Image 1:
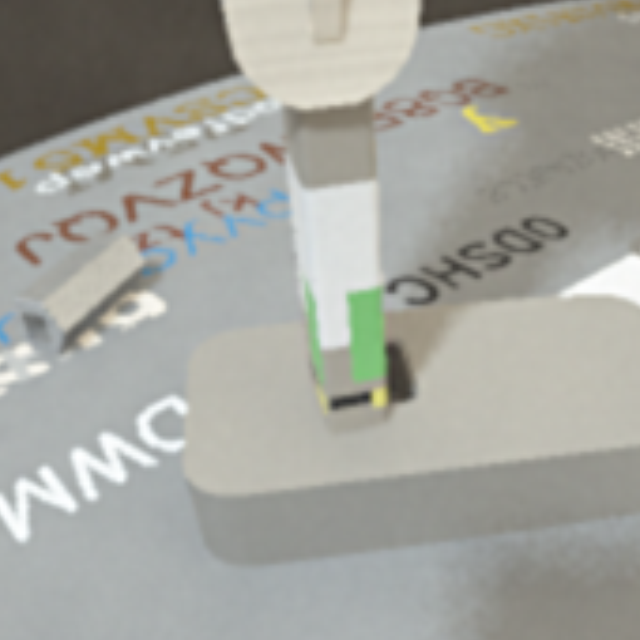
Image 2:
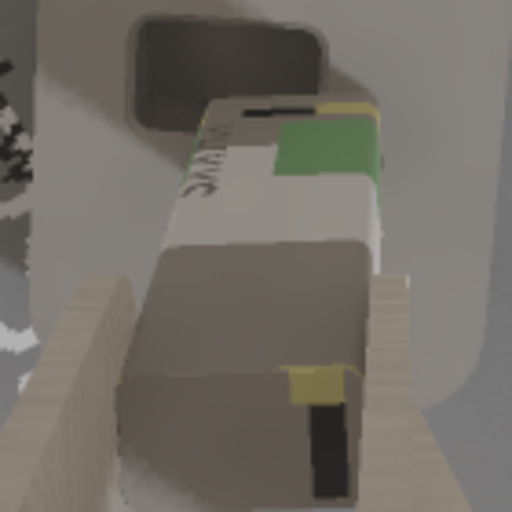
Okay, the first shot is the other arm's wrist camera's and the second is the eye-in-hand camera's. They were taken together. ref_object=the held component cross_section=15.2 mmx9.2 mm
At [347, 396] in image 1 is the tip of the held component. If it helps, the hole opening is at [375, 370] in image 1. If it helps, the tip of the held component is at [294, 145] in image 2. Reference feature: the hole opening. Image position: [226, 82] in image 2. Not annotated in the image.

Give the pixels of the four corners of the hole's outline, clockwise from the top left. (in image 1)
[339, 345], [399, 338], [415, 397], [349, 405]
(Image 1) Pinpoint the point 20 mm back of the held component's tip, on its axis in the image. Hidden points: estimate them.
[338, 282]
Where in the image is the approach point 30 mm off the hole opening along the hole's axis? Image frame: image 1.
[366, 197]
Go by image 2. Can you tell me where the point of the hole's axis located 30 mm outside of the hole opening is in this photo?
[193, 191]
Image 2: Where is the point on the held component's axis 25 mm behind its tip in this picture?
[278, 242]
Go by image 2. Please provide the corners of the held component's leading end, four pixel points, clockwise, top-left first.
[204, 98], [379, 91], [384, 192], [211, 199]
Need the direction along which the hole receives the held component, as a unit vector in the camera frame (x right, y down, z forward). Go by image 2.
[0.04, -0.26, 0.96]
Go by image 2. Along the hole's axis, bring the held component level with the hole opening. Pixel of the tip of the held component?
[295, 144]
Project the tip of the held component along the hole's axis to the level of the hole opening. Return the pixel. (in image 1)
[347, 398]
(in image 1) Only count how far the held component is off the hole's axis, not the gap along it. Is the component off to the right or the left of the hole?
It's off to the left.
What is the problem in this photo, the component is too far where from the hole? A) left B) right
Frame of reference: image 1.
A
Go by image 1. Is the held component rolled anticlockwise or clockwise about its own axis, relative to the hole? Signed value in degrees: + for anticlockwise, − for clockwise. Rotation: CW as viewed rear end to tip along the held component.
+7
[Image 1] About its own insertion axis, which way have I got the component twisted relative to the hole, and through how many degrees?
Counterclockwise, through 7 degrees.
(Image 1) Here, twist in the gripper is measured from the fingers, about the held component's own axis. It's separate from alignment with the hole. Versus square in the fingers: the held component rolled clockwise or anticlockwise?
anticlockwise
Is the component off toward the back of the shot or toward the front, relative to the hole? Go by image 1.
Toward the front
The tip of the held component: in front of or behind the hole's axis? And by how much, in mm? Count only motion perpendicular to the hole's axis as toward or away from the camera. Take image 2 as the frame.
4.0 mm behind
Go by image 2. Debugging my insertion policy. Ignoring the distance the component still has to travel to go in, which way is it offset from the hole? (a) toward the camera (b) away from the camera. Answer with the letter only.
b
